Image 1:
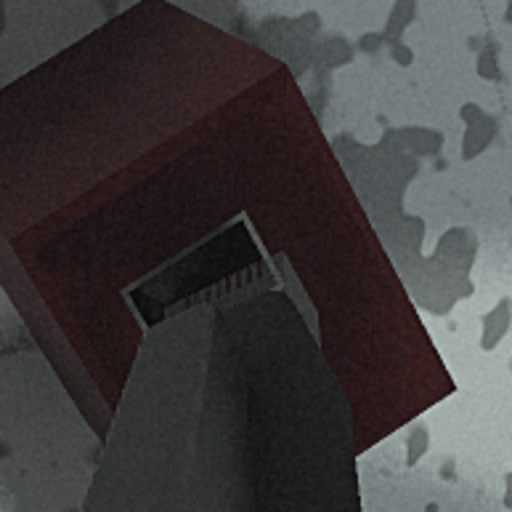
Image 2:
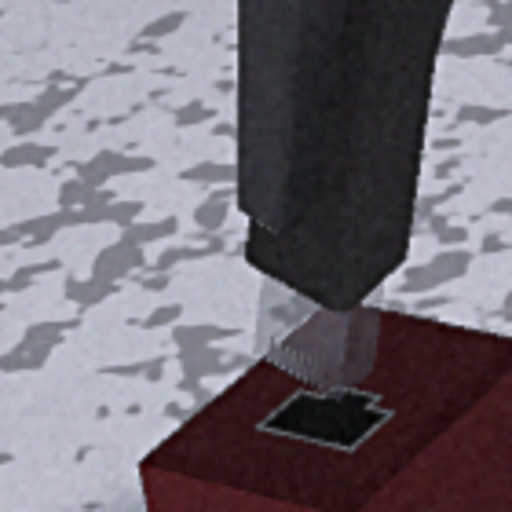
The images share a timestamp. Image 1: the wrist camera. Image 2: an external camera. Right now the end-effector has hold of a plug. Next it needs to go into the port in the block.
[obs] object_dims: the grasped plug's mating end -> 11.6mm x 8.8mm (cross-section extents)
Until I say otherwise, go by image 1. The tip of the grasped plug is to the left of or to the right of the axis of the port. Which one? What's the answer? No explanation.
Right

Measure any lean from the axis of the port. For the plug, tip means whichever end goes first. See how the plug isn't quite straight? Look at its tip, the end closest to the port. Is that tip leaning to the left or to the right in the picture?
Right

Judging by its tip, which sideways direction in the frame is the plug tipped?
Right

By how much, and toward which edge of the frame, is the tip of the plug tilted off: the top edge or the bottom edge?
8° toward the top edge

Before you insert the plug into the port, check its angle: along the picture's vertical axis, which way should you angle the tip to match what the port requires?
Down

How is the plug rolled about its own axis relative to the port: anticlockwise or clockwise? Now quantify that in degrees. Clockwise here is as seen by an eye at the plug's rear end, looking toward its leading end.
0°
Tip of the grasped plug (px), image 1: (241, 309)
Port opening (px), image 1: (203, 288)
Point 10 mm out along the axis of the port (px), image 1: (239, 318)
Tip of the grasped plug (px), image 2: (312, 362)
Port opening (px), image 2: (325, 420)
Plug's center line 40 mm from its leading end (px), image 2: (349, 80)
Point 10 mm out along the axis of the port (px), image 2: (310, 341)
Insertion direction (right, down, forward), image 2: [0.13, 0.94, 0.32]
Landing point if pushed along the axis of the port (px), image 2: (321, 414)
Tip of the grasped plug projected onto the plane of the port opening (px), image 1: (217, 289)
